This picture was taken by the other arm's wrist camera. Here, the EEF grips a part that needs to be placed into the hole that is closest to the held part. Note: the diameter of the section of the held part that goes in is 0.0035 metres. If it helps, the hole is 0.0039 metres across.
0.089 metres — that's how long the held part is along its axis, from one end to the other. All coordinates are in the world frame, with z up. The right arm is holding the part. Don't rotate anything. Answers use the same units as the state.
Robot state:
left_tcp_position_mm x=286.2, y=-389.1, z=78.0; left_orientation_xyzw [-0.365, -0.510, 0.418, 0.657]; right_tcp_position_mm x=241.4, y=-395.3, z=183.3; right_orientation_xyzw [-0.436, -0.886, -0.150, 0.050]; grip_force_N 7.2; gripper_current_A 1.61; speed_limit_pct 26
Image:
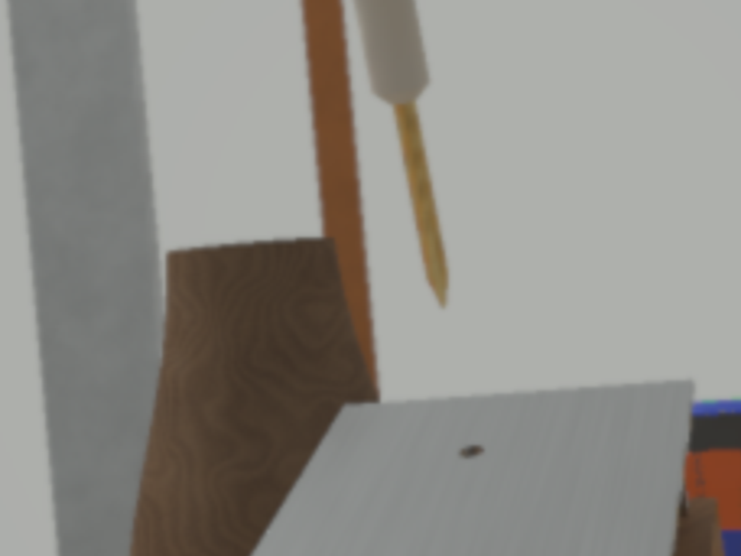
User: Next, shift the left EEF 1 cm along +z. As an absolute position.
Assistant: x=286.2, y=-389.1, z=88.0
